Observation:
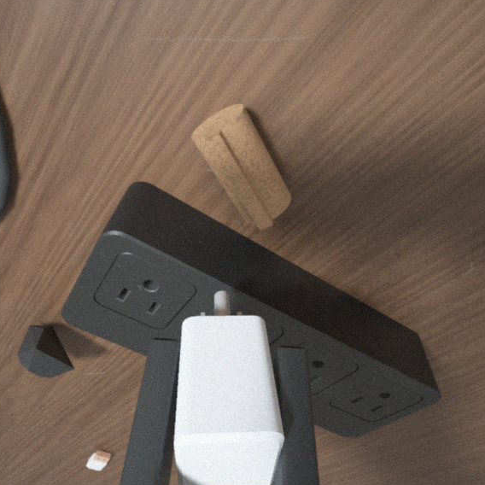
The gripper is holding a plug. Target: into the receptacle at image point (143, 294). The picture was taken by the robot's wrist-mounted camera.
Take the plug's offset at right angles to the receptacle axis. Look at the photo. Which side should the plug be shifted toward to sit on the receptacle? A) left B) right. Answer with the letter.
A
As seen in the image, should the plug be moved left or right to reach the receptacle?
Left
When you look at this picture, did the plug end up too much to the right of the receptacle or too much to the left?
right
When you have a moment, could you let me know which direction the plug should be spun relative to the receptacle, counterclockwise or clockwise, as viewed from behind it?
Clockwise
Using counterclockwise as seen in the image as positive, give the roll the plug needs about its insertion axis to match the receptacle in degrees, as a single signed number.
-30
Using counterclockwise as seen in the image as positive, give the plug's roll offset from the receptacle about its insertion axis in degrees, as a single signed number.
30
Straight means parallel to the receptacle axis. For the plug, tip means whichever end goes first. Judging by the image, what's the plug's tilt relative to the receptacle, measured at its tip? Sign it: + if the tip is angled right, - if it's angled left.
-7°
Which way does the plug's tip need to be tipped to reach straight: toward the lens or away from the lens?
Toward the lens, by 5°.
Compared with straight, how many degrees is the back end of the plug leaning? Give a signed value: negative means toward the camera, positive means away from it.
-5°
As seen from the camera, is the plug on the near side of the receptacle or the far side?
near
